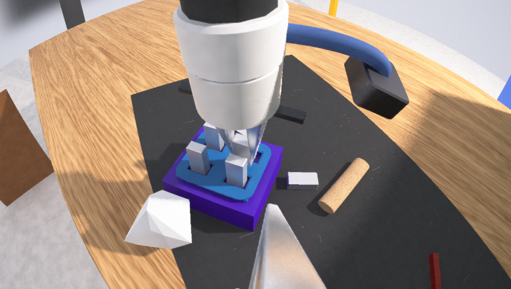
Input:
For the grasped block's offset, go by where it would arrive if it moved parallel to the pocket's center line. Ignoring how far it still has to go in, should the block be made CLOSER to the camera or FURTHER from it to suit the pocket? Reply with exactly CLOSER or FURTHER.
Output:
FURTHER
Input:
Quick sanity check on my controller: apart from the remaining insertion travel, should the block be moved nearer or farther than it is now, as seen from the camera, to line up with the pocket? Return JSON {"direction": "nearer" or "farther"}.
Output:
{"direction": "farther"}
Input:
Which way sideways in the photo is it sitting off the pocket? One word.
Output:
left
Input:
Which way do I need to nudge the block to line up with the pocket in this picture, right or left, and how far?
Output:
Right, 6 mm
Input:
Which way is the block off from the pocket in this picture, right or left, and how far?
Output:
Left, 6 mm
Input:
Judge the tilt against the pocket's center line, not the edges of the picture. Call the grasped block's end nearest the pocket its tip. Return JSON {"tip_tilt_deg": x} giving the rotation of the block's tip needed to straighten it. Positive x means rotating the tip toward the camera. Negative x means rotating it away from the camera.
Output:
{"tip_tilt_deg": 8}
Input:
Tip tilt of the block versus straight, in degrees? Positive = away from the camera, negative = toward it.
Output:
+8°
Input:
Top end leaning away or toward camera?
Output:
toward
